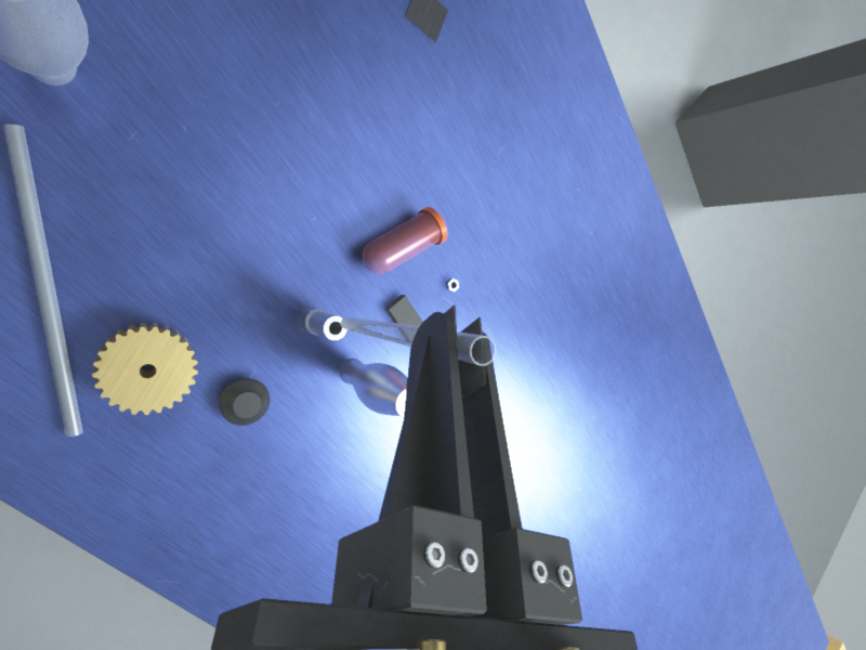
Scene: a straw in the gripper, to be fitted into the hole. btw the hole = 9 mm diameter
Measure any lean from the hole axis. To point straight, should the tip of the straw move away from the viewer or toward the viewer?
toward
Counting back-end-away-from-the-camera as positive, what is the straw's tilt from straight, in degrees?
-10 degrees
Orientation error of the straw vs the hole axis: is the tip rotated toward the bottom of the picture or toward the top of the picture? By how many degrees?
down, 1°
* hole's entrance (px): [335, 328]
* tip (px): [347, 323]
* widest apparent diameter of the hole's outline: 14 px
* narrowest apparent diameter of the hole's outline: 14 px
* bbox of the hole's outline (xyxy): [328, 321, 342, 335]
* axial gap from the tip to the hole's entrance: 13.7 mm
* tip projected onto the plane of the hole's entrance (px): [339, 320]
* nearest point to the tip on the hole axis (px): [343, 331]
